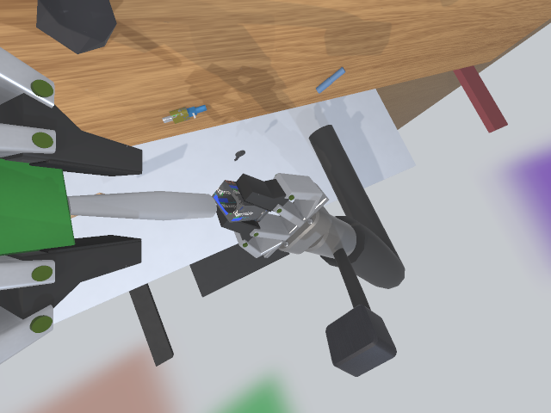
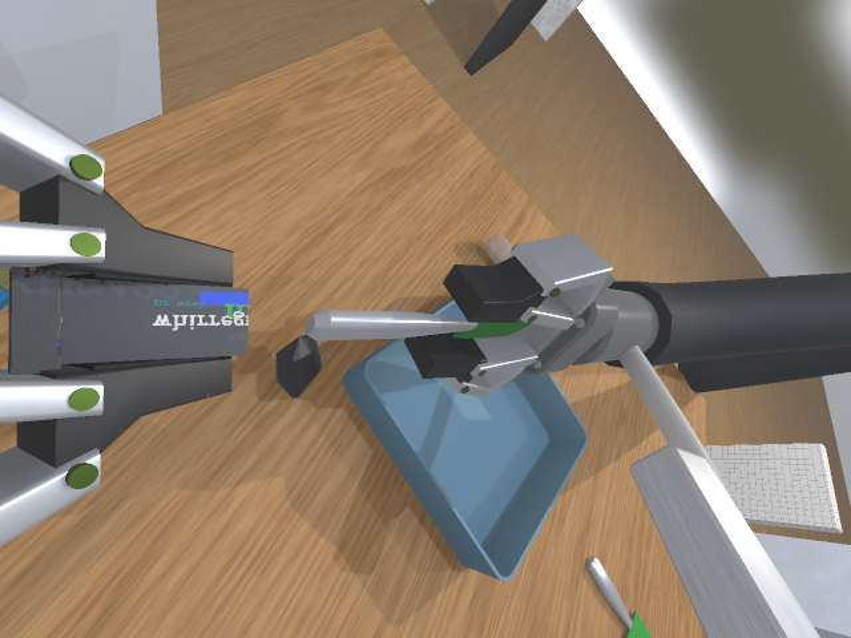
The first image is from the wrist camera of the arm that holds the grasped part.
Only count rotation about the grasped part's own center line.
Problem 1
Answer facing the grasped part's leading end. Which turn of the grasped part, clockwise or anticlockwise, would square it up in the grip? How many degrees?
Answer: Anticlockwise, 20 degrees

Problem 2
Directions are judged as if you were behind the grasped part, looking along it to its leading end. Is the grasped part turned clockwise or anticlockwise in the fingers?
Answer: Anticlockwise

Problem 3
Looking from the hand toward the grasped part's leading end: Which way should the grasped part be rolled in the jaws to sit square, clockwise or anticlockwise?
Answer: Clockwise

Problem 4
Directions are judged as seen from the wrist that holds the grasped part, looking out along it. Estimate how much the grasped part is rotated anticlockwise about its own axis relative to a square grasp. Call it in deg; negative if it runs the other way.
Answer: 20
